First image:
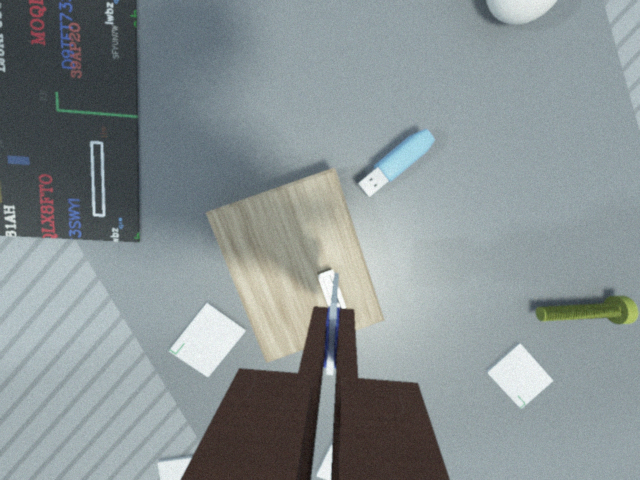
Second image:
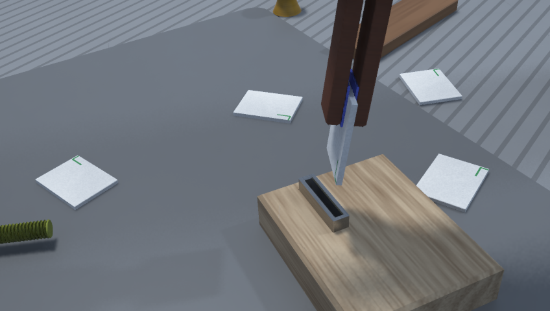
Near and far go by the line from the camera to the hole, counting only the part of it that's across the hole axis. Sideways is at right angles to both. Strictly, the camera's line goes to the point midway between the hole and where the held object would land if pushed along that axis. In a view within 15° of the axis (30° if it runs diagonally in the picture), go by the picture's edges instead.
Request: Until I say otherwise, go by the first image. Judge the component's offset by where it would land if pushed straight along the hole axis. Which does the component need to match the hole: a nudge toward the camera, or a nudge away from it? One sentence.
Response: It needs a nudge away from the camera.

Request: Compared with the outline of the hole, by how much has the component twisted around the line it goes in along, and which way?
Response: Clockwise, 21°.

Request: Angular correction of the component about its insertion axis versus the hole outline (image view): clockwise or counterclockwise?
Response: counterclockwise

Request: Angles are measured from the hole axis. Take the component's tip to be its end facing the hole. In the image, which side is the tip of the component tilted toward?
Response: Right
